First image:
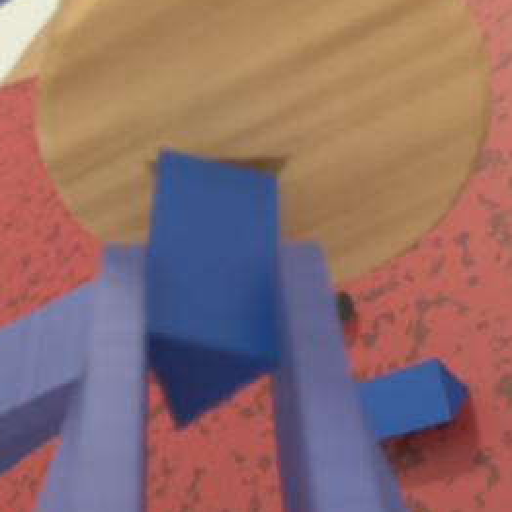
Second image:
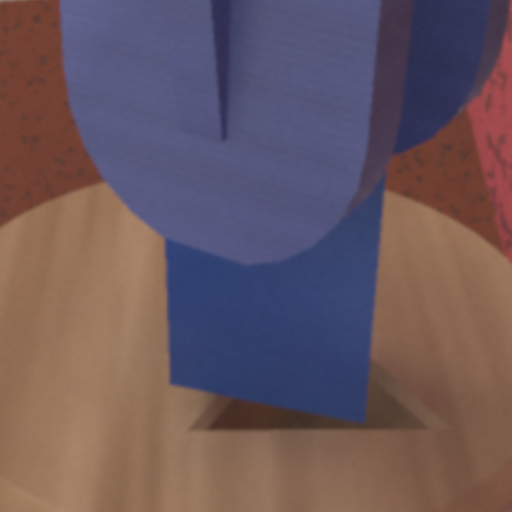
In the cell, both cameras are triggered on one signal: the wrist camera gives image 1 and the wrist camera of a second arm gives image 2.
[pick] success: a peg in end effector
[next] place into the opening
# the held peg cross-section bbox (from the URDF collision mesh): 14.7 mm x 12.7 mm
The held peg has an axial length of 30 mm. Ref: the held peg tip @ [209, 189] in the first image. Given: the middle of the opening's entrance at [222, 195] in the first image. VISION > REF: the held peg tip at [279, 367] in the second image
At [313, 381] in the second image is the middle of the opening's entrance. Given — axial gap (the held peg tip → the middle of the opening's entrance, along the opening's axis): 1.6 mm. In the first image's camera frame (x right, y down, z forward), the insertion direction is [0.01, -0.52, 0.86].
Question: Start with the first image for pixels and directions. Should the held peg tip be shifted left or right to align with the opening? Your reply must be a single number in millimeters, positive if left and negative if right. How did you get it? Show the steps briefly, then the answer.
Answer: Leading end at [209, 189], opening at [222, 195]
Gap along the axis ≈ 1.6 mm
Pushed straight in, it lands at [209, 181]
Its miss has a component of 13.1 px left
Scale that way ≈ 8.12 px/mm
Offset = 13.1 / 8.12 = 1.6 mm
=> -1.6
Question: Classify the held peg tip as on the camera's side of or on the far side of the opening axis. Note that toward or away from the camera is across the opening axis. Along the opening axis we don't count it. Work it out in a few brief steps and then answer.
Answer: The first image: leading end at [209, 189], opening at [222, 195]
The second image: leading end at [279, 367], opening at [313, 381]
Let g be the gap along the axis, d the offset away from the first image's camera, and s the offset to the right in the first image
s ≈ -1.6 mm
In the first image it looks -0.8 mm out along the axis: 0.6 g + 0.8 d + 0.01 s = -0.8
In the second image it looks 0.8 mm out along the axis: 0.78 g - 0.25 d + 0.57 s = 0.8
Solving: g = 1.5 mm, d = -2.1 mm
=> Camera's side
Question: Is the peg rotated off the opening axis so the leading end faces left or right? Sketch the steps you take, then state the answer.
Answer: Leading end at [209, 189]
20 mm back along its center line: [203, 304]
If it were straight, that would be at [210, 303]
The difference has a component of 7.9 px left
At about 9.52 px/mm, that's 7.9 / 9.52 = 0.8 mm
Its tail end leans asin(0.8 / 20) = 2° that way, so its leading end points right
=> Right
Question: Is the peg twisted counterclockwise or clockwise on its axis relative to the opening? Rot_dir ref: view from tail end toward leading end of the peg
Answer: Clockwise
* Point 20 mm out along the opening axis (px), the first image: [226, 308]
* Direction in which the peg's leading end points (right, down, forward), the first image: [0.05, -0.53, 0.85]
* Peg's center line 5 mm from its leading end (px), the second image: [281, 315]
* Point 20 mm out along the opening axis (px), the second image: [328, 150]
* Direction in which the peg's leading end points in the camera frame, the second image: [0.00, 0.83, 0.55]
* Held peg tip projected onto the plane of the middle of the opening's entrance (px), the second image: [278, 383]
